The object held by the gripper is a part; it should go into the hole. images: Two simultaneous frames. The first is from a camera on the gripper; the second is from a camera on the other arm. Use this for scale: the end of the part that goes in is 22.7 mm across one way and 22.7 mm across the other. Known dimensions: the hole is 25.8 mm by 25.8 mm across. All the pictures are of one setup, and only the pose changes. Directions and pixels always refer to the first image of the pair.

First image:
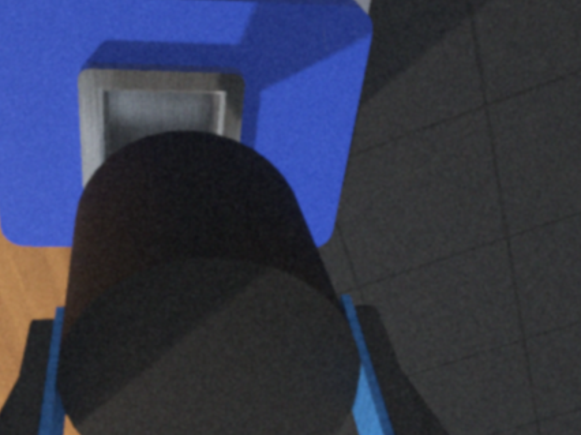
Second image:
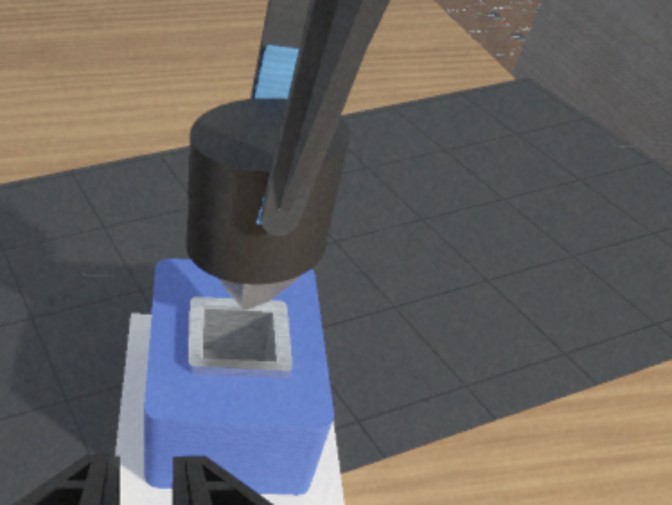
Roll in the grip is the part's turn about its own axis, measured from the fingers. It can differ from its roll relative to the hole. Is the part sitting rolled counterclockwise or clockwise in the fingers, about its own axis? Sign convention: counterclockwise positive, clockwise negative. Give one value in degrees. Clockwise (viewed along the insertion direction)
27
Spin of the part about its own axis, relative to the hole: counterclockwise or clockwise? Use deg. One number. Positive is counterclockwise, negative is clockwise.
31
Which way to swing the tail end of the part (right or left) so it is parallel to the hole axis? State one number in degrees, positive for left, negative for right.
2

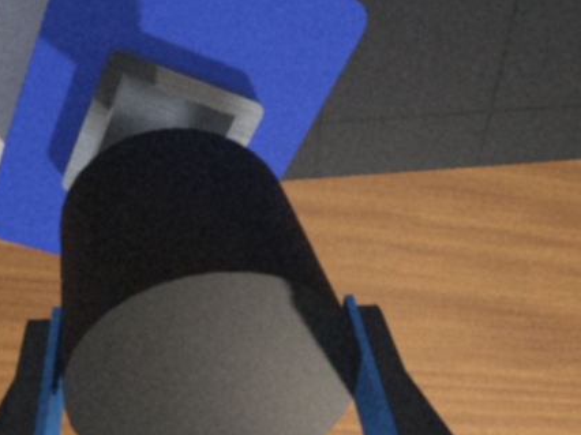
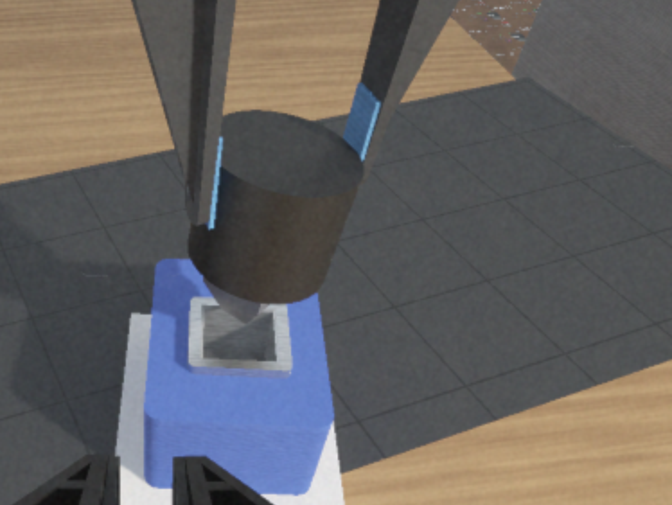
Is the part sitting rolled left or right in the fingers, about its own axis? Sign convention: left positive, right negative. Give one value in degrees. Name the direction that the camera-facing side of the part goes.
29
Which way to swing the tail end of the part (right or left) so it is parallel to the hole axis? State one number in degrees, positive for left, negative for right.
4

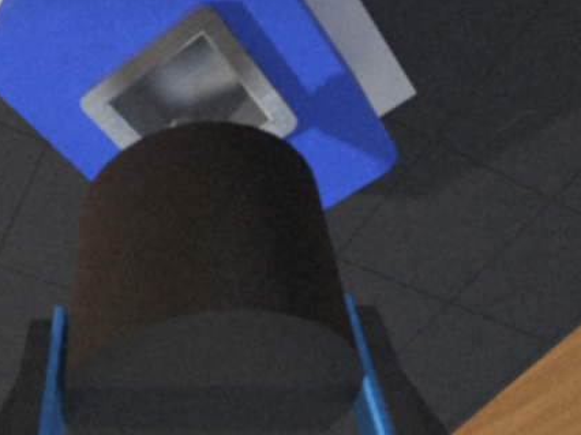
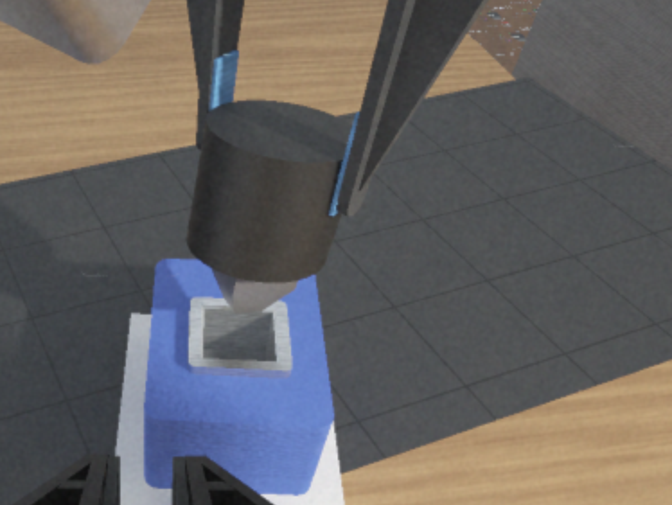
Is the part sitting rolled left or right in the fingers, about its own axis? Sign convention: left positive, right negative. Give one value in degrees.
-31
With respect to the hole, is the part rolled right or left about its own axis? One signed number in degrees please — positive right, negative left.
-22
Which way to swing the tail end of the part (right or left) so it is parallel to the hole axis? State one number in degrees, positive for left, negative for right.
-1
